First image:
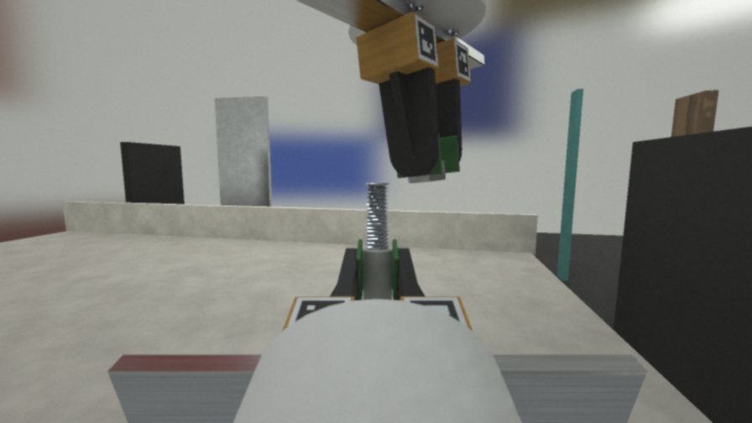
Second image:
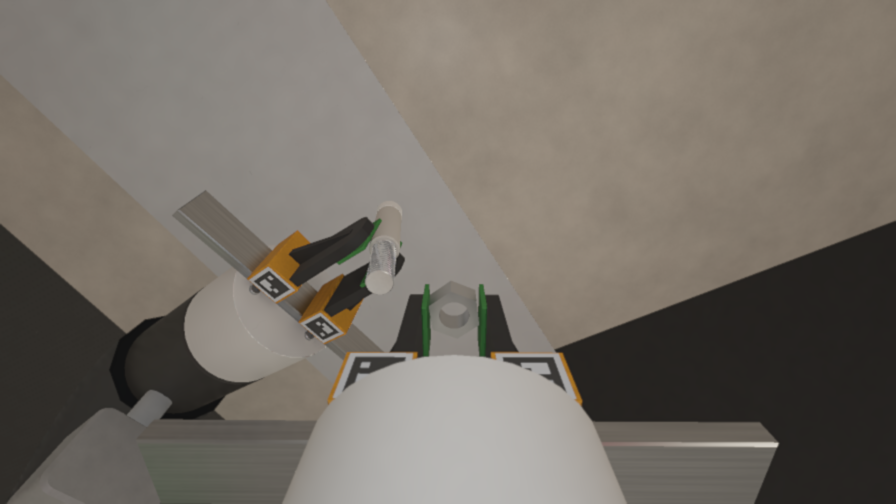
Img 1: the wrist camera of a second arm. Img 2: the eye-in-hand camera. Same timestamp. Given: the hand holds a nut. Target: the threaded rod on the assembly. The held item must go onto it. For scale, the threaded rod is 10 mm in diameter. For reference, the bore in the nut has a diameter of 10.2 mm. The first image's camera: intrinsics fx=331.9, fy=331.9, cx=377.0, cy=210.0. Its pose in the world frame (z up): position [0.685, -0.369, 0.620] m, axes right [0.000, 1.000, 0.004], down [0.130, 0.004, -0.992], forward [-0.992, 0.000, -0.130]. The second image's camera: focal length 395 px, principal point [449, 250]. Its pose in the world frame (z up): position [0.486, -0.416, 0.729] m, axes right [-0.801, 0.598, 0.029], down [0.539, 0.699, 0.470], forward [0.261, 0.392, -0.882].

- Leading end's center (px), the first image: [426, 181]
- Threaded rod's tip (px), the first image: [377, 183]
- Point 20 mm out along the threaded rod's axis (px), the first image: [377, 134]
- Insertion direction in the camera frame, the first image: [0.00, 1.00, 0.05]
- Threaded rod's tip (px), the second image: [379, 283]
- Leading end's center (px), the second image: [454, 303]
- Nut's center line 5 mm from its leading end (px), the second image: [454, 310]
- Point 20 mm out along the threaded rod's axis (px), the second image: [375, 316]
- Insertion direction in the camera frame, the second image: [-0.09, -0.42, 0.90]
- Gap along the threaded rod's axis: 1.2 mm
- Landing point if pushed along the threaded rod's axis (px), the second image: [453, 301]
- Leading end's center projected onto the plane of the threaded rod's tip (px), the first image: [426, 184]
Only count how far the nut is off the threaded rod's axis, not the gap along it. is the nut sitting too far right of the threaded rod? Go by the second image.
yes
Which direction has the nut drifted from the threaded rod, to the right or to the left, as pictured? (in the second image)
It has drifted to the right.
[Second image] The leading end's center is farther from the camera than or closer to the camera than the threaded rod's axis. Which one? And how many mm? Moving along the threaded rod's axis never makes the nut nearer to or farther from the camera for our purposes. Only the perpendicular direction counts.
Farther, 8.8 mm
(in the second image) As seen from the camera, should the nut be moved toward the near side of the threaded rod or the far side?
near
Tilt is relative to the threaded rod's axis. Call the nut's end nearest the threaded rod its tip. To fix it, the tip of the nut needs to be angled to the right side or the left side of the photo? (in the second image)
It needs to be angled to the left side.
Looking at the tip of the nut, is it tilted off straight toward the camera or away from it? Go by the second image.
Away
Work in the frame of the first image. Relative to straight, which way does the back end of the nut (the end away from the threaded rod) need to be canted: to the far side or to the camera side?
Far side
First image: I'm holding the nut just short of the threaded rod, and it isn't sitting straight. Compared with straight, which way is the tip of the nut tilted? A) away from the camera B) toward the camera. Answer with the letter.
A
